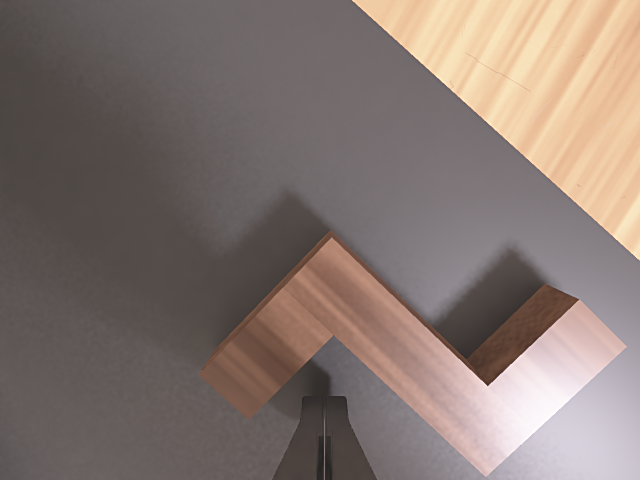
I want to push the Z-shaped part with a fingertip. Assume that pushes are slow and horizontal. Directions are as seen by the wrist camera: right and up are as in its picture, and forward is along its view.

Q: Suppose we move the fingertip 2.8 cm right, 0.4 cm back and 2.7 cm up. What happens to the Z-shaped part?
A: It slides along with almost no turn.
